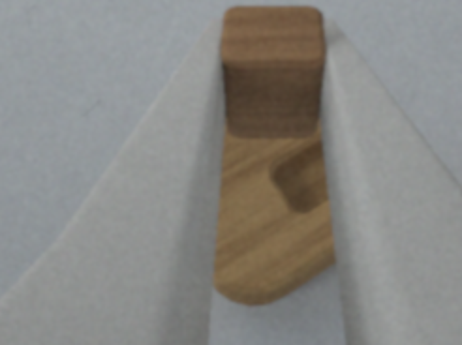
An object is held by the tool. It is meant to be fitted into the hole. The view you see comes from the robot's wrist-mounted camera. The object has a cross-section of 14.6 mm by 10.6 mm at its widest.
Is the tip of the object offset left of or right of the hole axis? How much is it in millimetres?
7.6 mm left

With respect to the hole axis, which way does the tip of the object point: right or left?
left

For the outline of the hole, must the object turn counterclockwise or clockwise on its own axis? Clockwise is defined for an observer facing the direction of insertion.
counterclockwise

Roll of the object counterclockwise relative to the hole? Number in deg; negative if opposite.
-31

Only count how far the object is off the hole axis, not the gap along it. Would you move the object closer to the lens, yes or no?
No

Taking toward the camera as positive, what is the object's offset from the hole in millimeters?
9.4 mm

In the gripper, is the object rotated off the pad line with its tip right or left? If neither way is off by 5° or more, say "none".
none

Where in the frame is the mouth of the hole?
[315, 172]

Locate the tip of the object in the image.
[272, 110]

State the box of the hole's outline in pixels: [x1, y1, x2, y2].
[268, 131, 363, 216]

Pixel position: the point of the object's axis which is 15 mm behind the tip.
[272, 60]

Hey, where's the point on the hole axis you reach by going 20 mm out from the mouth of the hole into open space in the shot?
[315, 124]

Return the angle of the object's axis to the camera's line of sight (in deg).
28

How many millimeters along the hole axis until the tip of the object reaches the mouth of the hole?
42.0 mm

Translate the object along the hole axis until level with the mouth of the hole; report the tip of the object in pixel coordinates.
[279, 217]

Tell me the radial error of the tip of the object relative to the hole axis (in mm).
12.1
